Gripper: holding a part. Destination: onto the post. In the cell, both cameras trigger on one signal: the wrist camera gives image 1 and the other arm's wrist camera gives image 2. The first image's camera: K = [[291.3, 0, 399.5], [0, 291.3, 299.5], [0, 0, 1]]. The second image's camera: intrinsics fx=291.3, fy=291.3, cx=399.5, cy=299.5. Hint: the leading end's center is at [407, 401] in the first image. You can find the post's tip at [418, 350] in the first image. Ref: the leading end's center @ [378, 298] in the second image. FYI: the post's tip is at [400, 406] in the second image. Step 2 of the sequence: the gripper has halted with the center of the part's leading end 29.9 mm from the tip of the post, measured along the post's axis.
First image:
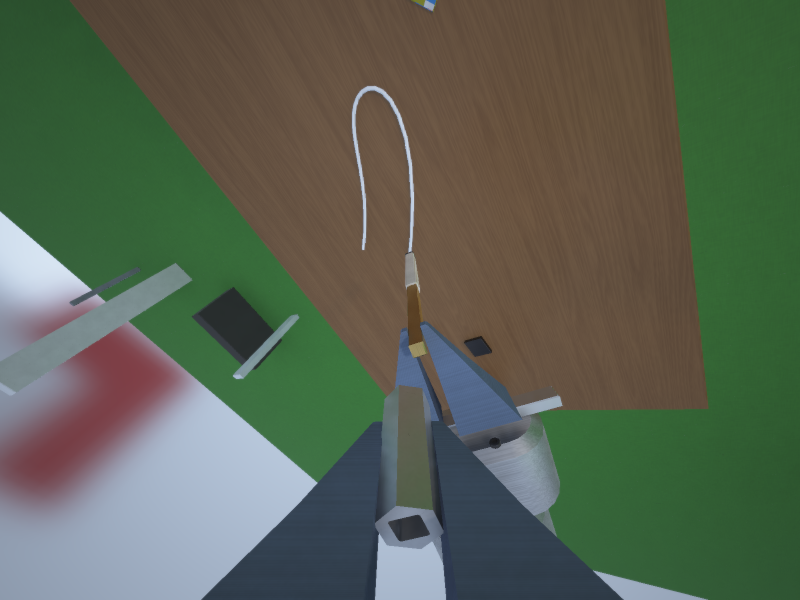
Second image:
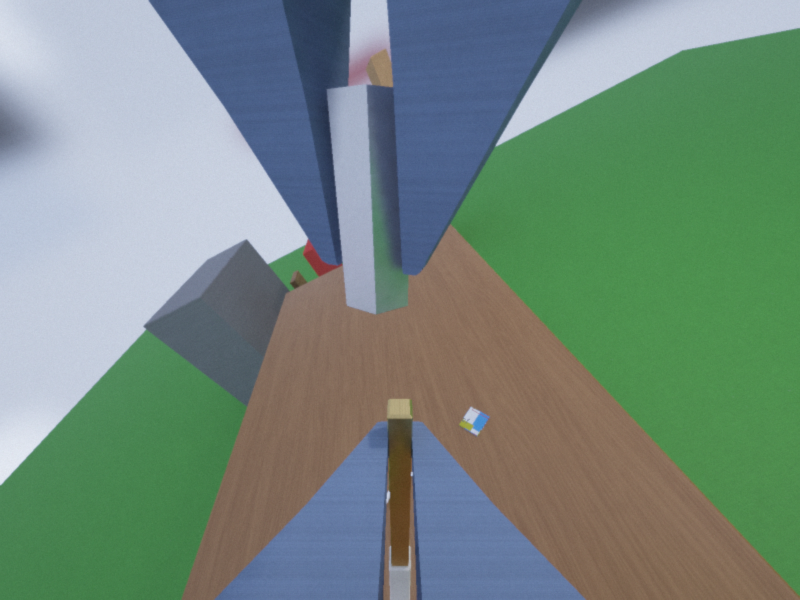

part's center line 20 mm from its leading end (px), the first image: [408, 457]
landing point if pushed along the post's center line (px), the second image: [382, 402]
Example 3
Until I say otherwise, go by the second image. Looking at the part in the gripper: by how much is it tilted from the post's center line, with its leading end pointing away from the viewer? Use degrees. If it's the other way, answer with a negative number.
0
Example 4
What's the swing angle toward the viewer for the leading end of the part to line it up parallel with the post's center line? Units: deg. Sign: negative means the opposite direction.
0
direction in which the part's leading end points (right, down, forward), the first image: [0.01, -0.37, 0.93]
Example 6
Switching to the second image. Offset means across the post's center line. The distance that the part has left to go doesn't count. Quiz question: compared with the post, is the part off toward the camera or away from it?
Away from it
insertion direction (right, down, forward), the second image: [0.00, 0.89, 0.45]
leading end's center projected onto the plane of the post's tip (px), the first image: [406, 351]
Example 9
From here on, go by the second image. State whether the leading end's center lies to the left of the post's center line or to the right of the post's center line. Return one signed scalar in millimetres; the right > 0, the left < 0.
-4.5
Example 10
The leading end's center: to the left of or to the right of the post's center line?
left
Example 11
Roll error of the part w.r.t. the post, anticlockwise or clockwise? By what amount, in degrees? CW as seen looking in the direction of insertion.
0°
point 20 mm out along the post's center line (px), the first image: [420, 381]
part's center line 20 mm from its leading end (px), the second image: [375, 200]
